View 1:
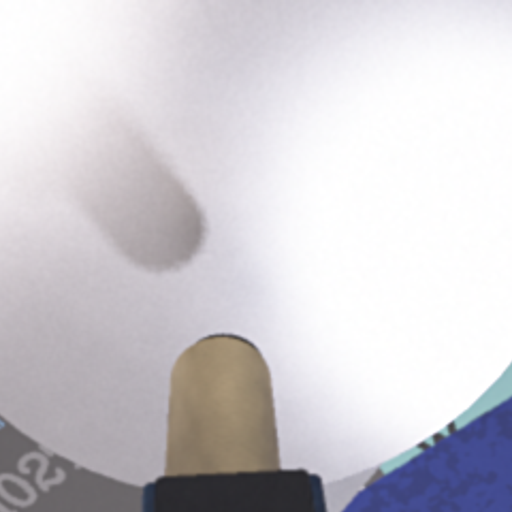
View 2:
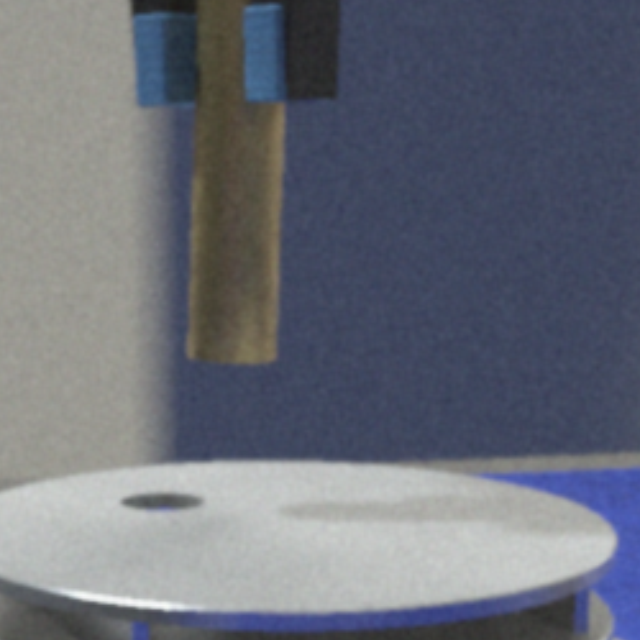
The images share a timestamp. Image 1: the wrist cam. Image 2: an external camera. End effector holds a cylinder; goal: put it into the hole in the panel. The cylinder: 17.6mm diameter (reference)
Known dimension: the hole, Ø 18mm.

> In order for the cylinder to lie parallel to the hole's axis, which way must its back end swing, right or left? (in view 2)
left
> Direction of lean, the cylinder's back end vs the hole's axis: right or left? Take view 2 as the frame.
right
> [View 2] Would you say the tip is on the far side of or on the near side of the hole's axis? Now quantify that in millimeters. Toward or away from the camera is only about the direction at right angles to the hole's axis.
near side, 9.6 mm
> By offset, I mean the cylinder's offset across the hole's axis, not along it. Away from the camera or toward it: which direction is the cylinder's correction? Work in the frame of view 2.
Away from the camera.
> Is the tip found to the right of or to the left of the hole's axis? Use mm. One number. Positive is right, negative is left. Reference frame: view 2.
14.2
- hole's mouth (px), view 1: (223, 371)
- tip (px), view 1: (220, 382)
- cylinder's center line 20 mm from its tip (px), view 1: (222, 448)
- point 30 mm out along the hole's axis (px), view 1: (227, 456)
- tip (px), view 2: (232, 357)
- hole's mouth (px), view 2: (162, 501)
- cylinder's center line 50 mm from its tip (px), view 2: (239, 103)
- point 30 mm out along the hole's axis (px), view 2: (162, 359)
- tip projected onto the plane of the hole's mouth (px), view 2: (231, 511)
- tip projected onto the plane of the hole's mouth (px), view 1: (217, 297)
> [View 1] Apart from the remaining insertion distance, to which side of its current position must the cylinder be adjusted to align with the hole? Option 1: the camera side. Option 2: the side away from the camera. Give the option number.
2
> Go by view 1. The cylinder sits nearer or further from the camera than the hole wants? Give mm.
Nearer, 17.2 mm.
